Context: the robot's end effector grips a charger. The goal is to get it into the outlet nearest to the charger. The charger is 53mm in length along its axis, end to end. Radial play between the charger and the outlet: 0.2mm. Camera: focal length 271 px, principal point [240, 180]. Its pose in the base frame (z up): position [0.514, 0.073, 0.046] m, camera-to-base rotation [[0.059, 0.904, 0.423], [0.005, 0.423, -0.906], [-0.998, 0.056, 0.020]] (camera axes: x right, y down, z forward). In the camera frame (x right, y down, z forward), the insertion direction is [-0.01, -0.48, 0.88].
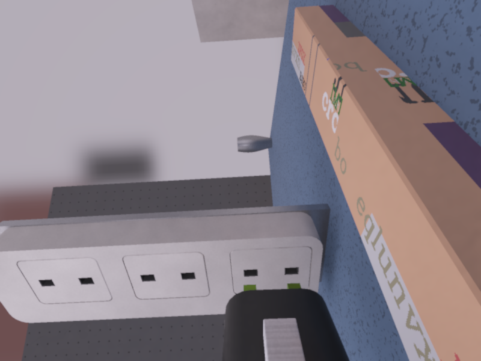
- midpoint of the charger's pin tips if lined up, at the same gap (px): [273, 286]
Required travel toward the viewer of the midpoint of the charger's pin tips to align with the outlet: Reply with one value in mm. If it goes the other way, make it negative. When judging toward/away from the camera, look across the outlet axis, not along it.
-0.2
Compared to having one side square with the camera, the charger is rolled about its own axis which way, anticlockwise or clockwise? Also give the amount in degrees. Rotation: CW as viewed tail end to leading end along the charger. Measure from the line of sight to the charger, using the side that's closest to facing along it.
8° clockwise
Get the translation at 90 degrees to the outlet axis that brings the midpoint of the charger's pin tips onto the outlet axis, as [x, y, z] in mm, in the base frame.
[0.1, 0.0, -0.9]
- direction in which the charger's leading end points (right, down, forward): [0.00, -0.29, 0.96]
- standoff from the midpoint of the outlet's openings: 9.6 mm
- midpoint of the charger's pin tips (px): [271, 286]
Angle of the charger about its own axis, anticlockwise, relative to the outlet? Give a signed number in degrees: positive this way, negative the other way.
-1
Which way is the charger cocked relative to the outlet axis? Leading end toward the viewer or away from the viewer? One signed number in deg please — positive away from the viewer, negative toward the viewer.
11
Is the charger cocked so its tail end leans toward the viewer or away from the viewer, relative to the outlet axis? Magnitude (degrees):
11° toward
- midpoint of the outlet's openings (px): [271, 272]
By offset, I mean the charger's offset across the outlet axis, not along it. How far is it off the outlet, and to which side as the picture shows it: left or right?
0.9 mm to the left
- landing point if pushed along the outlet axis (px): [269, 271]
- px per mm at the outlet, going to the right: 1.9
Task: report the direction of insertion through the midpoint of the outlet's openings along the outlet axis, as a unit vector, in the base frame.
[-0.06, -1.00, 0.00]
